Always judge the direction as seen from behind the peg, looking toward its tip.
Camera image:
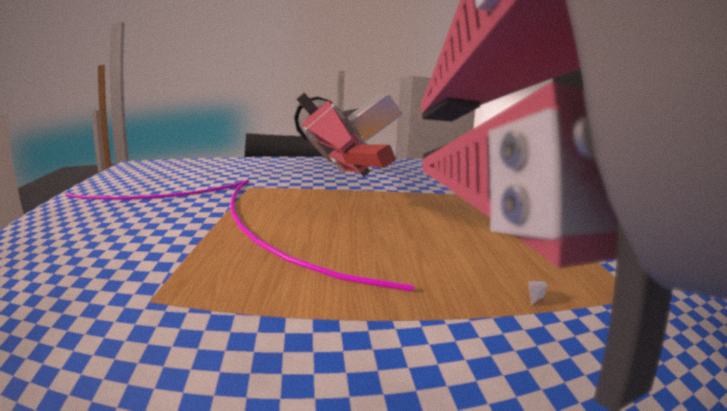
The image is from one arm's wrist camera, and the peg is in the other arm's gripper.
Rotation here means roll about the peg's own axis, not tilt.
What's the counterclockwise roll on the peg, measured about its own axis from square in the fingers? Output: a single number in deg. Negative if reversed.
15.6
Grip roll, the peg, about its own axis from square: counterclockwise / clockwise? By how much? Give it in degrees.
Counterclockwise, 15.6°
